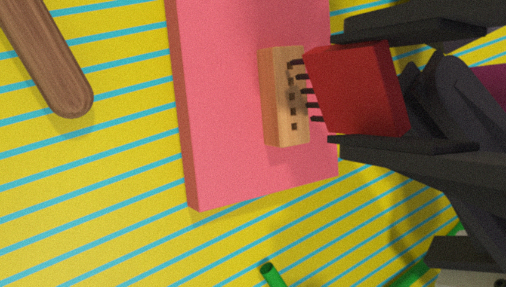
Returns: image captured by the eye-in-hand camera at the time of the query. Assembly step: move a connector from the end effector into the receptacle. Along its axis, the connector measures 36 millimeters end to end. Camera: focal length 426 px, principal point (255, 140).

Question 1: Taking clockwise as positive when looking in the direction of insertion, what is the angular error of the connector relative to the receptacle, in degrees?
-20°

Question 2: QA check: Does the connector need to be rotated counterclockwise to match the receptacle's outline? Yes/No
No

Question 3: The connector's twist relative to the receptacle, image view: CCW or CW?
CCW

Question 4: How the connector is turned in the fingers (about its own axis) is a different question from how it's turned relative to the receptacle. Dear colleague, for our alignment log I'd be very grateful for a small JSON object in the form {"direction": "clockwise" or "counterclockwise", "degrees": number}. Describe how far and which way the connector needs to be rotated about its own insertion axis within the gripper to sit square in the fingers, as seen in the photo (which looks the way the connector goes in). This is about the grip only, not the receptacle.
{"direction": "clockwise", "degrees": 27}

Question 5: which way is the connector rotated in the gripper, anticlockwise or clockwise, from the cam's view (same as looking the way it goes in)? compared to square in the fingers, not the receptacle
anticlockwise

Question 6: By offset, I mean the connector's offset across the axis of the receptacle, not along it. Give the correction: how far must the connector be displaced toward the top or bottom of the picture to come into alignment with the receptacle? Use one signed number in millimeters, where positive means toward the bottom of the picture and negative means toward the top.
+1.8 mm

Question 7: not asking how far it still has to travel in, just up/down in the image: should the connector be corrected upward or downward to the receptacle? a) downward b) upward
a

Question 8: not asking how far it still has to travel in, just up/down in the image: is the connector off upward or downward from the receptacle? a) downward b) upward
b

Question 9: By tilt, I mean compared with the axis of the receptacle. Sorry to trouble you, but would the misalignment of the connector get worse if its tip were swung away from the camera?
No

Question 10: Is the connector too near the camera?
No

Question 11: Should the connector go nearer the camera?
Yes
